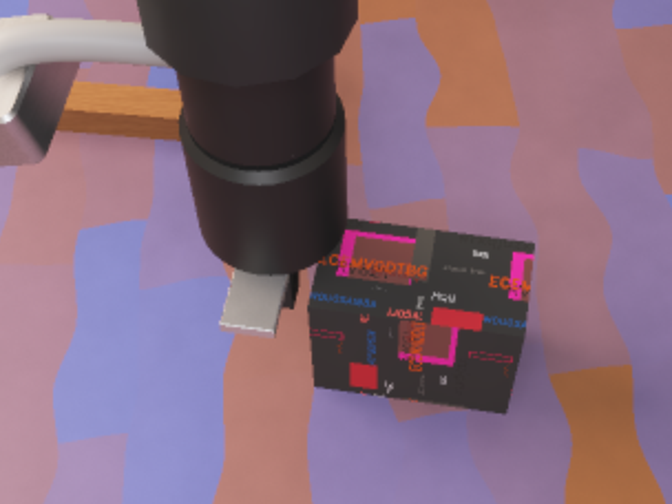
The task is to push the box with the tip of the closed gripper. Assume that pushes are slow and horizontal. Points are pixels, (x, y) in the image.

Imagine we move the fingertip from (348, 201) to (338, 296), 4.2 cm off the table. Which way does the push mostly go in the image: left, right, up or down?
down

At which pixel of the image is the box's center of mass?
(420, 318)

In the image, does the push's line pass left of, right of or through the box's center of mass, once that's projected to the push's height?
Left of it

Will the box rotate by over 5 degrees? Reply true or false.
true
